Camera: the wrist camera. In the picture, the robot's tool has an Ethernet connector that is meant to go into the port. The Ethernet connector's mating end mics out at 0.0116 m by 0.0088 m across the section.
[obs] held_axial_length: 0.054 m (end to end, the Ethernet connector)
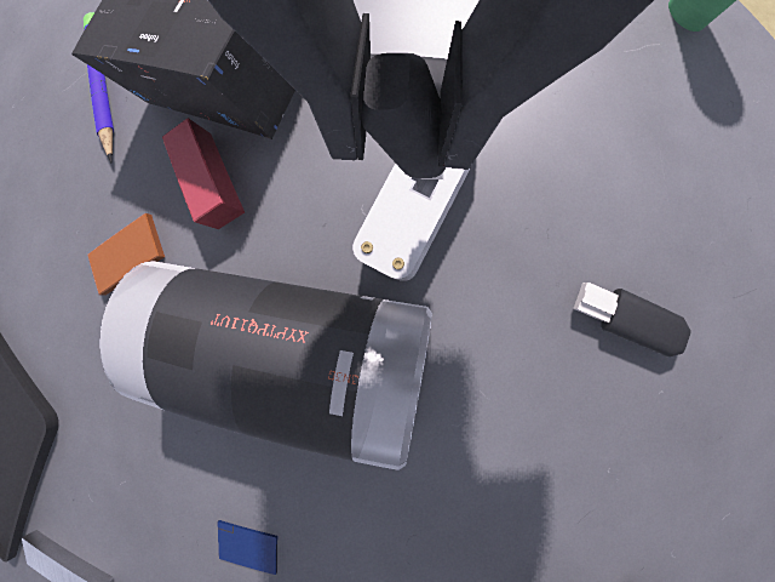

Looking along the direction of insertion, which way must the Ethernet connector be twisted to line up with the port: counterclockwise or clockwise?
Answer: clockwise
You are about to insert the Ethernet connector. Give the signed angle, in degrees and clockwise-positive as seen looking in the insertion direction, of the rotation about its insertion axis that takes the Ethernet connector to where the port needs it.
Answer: +23°
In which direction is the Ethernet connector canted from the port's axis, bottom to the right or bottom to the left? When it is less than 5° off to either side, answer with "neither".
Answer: right
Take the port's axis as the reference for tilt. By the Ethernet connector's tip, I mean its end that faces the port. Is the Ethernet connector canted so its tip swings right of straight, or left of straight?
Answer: Right
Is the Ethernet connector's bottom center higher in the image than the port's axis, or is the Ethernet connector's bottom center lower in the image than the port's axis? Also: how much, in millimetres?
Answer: lower, 2.5 mm
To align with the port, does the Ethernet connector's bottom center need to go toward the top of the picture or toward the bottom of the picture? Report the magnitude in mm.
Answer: up, 2.5 mm
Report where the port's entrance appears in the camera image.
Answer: (428, 179)
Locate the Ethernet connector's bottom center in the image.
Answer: (433, 160)
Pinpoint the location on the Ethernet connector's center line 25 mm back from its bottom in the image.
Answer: (417, 132)
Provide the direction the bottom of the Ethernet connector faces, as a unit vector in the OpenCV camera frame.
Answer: [0.25, -0.01, 0.97]
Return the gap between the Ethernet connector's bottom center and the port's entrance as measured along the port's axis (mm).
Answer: 29.9 mm
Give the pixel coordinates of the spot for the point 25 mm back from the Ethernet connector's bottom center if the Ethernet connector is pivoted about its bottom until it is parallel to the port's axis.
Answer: (432, 130)
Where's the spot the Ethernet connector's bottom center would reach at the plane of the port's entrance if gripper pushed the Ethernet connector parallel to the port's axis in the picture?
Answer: (434, 185)
